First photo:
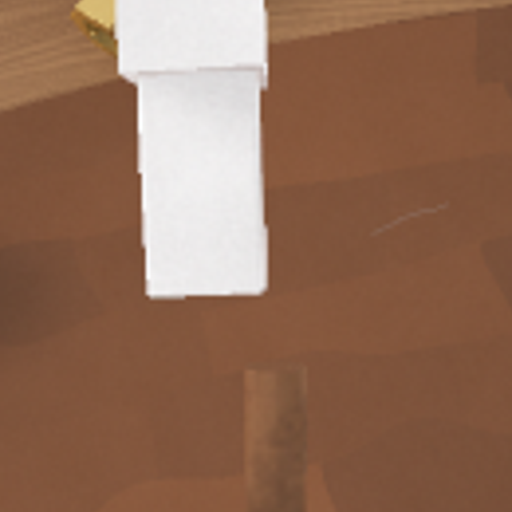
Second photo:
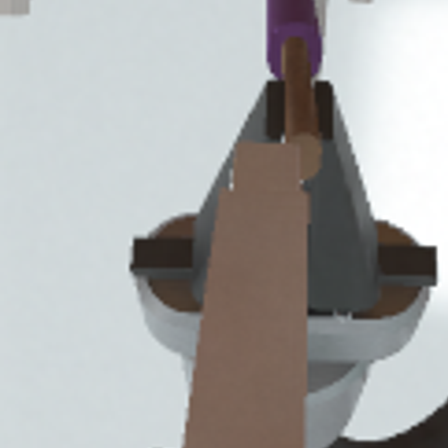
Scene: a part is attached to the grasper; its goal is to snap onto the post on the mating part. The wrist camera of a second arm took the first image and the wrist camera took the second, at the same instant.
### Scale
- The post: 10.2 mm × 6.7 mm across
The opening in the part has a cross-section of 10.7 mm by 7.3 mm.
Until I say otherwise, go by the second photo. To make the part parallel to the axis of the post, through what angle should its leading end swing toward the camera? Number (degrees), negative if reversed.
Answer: -5
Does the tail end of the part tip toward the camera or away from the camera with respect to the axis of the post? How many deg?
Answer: Away, 5°
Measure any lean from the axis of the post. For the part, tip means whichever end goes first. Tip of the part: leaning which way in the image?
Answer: Right
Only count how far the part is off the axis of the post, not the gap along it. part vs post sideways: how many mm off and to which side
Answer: 7 mm, left
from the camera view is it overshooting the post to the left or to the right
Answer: to the left
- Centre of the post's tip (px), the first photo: [275, 366]
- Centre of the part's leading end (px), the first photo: [211, 286]
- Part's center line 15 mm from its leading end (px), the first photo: [204, 147]
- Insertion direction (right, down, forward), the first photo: [0.00, 0.98, 0.19]
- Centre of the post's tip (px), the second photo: [303, 156]
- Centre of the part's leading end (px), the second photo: [267, 177]
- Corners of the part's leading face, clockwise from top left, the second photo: [235, 140], [302, 143], [297, 212], [235, 209]
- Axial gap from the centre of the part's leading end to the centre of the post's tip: 9 mm
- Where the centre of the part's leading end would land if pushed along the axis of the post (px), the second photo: [267, 156]
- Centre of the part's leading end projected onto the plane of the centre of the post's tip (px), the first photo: [211, 366]
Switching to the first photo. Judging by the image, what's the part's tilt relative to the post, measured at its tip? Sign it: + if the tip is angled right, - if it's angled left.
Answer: 2°
